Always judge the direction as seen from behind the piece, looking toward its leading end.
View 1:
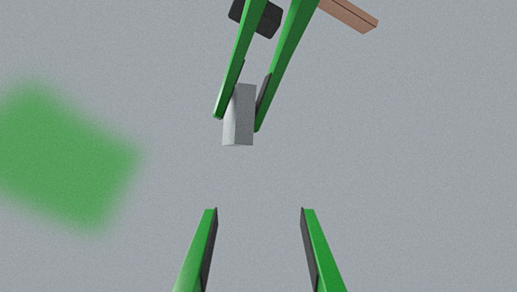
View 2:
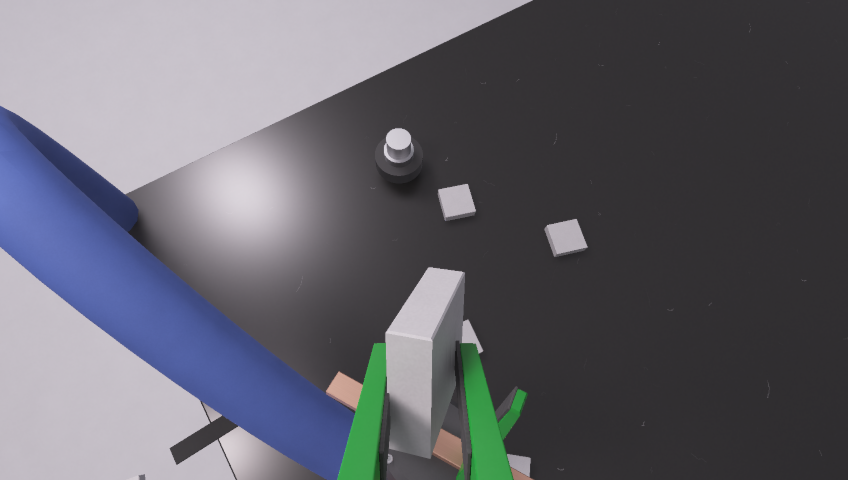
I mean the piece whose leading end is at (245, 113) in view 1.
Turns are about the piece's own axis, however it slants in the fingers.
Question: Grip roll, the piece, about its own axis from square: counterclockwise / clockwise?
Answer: Clockwise

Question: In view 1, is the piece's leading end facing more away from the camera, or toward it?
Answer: Toward
